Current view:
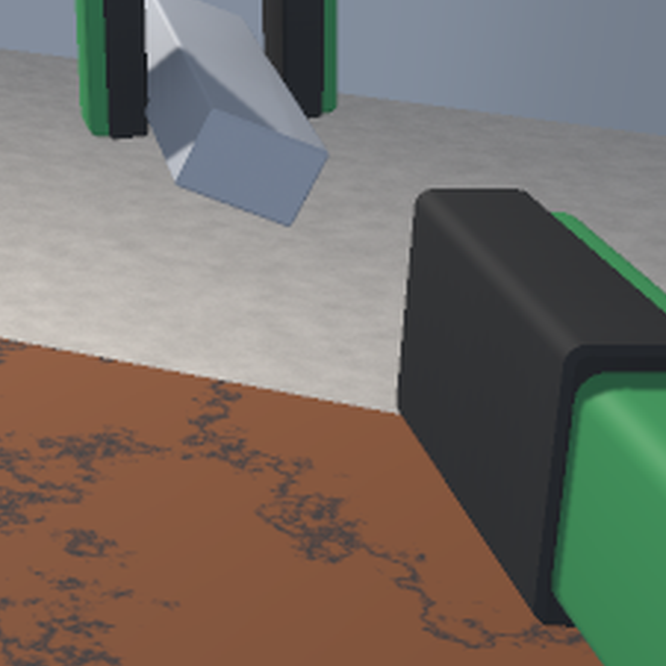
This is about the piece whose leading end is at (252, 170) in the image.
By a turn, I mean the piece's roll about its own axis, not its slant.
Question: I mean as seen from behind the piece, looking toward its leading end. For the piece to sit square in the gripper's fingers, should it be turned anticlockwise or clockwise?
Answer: Clockwise
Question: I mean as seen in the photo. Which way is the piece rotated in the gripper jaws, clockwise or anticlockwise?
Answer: Clockwise
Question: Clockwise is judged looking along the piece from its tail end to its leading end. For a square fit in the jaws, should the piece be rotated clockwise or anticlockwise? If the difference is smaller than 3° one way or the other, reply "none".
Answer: Clockwise
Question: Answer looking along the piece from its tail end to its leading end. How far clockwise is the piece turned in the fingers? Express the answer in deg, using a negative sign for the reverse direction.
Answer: -27
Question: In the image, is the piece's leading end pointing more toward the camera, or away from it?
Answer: Toward
